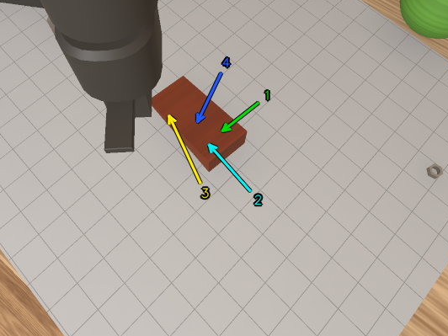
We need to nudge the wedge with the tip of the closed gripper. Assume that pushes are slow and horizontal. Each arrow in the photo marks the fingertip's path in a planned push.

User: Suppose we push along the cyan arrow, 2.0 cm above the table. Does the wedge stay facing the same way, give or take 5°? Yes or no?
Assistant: No
